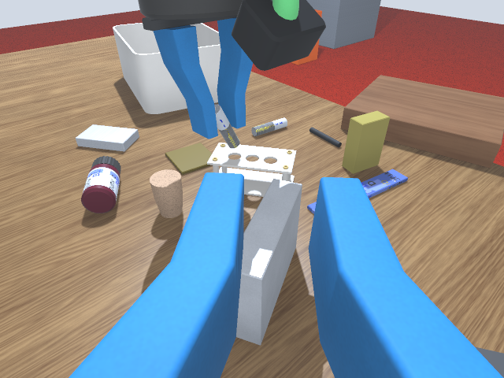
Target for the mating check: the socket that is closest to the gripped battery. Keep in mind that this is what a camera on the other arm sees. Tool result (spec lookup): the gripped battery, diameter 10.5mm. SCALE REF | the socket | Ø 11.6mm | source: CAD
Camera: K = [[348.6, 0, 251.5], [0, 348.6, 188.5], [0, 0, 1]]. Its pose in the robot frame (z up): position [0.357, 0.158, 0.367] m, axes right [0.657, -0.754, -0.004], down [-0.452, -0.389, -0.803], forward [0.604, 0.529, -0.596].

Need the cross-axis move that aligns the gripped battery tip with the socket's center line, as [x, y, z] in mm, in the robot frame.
[-1.7, -1.5, 0.0]
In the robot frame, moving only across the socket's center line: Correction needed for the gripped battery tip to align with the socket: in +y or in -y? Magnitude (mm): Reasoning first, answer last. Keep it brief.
Move right ≈ -0.2 mm, along [0.70, -0.71, 0.00]
Move away from the camera ≈ -2.3 mm, along [0.71, 0.70, 0.00]
y: -0.2 × -0.71 + -2.3 × 0.7 = -1.5 mm
=> -y, 1.5 mm
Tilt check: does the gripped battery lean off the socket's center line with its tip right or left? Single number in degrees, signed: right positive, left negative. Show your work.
Tip at [234, 143]
30 mm back along its center line: [221, 121]
If it were straight, that would be at [232, 110]
The difference has a component of 12.1 px left
At about 1.27 px/mm, that's 12.1 / 1.27 = 9.5 mm
Its top leans asin(9.5 / 30) = 18° that way, so its tip points right
=> 18
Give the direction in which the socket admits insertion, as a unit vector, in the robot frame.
[0.00, 0.00, -1.00]
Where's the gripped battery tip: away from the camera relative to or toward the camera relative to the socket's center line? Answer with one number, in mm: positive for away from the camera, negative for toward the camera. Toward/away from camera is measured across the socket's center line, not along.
2.3
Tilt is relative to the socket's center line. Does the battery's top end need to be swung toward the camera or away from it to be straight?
The top end needs to be swung away from the camera.
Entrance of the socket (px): [234, 156]
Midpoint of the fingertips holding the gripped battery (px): [219, 128]
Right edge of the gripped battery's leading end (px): [239, 142]
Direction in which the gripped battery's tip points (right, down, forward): [0.30, 0.48, 0.83]
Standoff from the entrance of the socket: 10.9 mm
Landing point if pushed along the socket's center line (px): [234, 154]
